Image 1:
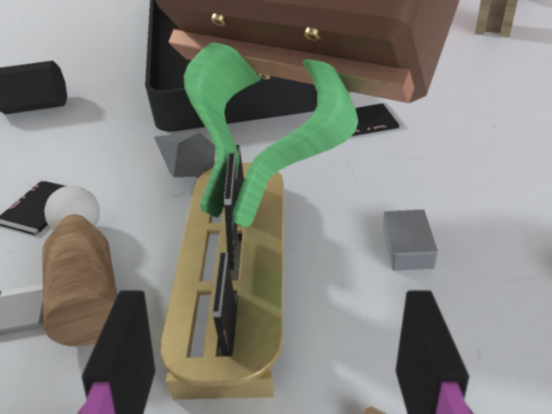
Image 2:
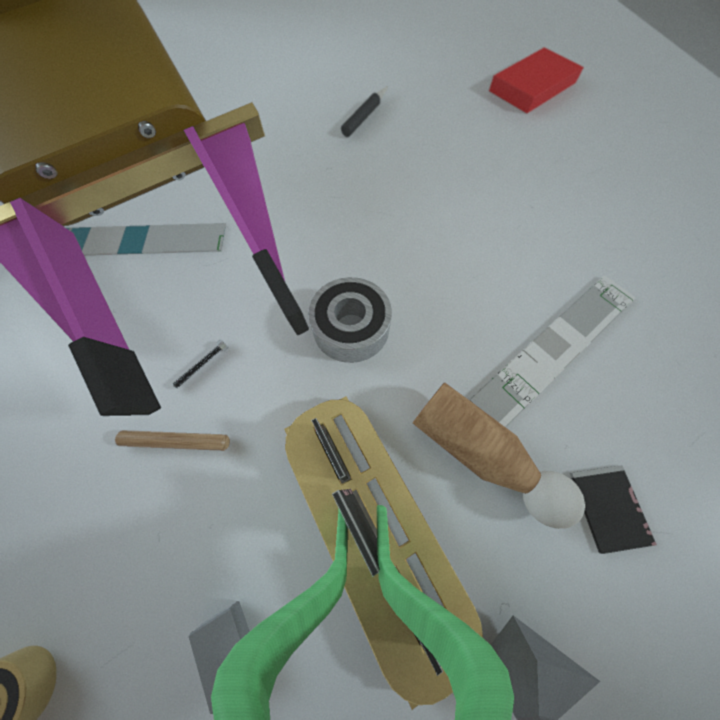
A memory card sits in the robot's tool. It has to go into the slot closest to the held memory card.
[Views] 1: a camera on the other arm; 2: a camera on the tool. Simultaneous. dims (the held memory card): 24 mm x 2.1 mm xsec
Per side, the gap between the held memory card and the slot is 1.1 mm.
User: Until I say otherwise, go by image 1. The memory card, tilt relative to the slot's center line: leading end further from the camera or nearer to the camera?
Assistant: Further
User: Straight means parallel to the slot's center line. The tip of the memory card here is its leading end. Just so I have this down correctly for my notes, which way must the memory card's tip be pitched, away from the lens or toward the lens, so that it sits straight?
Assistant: Toward
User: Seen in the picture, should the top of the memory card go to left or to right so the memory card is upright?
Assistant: left
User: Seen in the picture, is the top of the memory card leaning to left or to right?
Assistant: right
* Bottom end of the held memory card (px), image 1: x=233, y=245
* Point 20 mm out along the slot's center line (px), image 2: x=368, y=529
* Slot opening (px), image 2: x=367, y=523
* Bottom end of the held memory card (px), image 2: x=364, y=519
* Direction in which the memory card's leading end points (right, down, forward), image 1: [-0.02, 0.74, 0.67]
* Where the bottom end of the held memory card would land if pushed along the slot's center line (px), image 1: x=235, y=257
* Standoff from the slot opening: 6.0 mm
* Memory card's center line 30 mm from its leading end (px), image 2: x=355, y=530
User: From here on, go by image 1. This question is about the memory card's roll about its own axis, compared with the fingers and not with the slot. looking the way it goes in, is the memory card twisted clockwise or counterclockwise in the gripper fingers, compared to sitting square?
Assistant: counterclockwise
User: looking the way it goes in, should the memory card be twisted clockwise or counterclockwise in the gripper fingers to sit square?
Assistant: clockwise
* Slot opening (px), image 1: x=234, y=252
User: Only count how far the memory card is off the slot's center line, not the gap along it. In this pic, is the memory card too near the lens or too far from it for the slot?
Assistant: Too near
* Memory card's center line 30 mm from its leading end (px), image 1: x=230, y=179
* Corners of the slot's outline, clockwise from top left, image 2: x=347, y=494, x=356, y=489, x=389, y=554, x=379, y=560
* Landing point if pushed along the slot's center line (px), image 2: x=364, y=518
